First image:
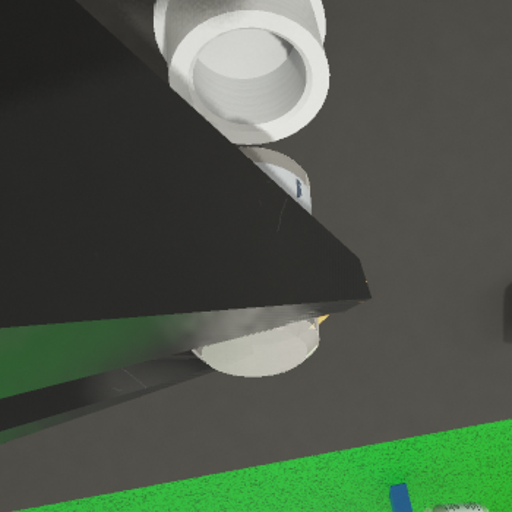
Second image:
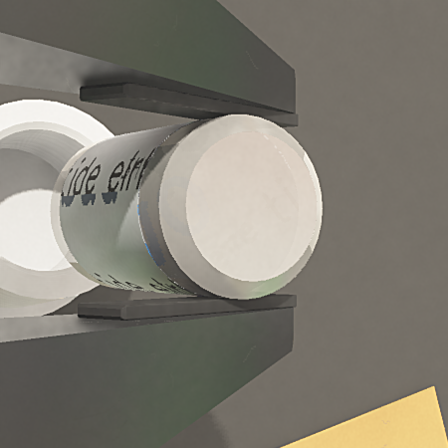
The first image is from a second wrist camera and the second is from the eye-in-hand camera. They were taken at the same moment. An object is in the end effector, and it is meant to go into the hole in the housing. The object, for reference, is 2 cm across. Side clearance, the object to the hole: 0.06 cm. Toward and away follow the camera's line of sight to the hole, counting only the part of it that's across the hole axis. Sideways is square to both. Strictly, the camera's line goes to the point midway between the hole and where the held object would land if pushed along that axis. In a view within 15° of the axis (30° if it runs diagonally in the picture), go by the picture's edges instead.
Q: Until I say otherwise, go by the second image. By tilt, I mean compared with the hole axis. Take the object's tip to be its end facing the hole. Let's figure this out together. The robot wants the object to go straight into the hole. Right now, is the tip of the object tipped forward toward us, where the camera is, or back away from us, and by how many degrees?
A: Back away from us, 3 degrees.
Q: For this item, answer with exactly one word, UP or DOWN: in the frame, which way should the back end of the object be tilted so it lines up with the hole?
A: UP
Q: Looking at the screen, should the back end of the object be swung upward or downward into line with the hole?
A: upward
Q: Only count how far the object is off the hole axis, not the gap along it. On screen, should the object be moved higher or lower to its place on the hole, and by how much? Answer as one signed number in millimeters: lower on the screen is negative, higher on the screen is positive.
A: +5.5 mm
